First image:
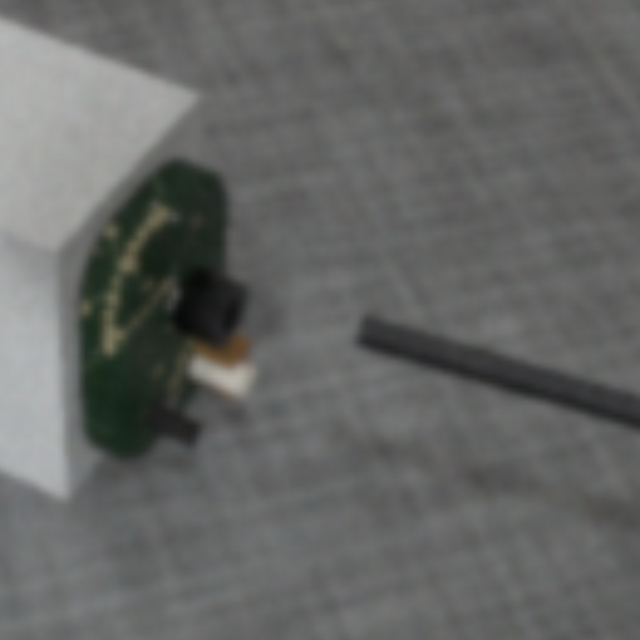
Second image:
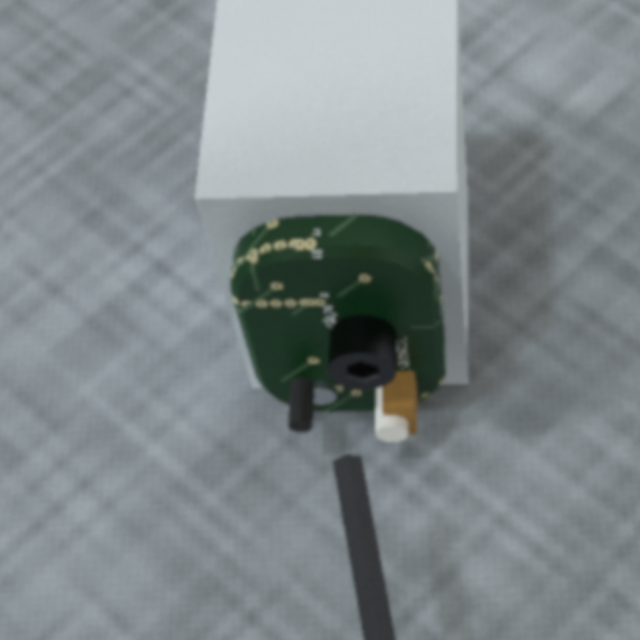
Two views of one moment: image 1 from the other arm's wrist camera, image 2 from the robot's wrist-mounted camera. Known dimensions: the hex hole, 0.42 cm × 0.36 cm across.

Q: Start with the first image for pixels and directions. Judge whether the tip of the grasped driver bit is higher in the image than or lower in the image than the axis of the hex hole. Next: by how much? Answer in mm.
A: 4.1 mm higher

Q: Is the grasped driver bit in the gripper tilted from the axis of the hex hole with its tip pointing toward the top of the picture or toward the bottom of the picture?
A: Down

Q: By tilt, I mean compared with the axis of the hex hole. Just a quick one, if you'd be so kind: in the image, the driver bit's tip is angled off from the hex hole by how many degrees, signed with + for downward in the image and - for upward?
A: +7°

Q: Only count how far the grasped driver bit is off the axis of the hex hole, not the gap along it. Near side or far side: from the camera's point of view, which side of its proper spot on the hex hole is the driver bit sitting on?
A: Near side

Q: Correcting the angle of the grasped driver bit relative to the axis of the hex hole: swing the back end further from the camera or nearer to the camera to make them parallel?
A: Nearer

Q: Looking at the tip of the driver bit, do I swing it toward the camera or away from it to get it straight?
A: Away

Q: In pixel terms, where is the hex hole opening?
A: (231, 316)

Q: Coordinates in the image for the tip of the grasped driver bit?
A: (359, 330)

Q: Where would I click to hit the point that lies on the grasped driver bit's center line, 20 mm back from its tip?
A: (537, 383)

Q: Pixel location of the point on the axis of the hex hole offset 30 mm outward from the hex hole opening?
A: (471, 419)

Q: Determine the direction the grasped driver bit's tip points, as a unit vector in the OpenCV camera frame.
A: [-0.96, -0.28, 0.08]

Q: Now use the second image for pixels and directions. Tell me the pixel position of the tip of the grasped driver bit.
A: (347, 460)

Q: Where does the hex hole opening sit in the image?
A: (362, 371)

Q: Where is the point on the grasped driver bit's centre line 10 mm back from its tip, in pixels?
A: (362, 543)

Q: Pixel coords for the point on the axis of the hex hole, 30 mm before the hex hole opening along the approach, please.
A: (353, 604)

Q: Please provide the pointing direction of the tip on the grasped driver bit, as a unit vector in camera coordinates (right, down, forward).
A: [-0.19, -0.86, 0.47]

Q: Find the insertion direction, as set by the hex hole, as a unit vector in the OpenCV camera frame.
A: [0.01, -0.86, 0.51]

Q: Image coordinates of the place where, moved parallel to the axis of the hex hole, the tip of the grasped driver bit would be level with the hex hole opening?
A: (352, 340)

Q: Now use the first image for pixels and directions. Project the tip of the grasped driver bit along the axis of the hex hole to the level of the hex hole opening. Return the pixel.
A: (231, 276)

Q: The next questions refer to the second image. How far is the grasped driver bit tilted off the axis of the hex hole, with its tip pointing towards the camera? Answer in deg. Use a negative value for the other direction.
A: 1

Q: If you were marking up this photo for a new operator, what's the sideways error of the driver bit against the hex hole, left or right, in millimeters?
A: Left, 1.3 mm

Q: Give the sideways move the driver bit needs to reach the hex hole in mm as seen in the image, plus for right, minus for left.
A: +1.3 mm
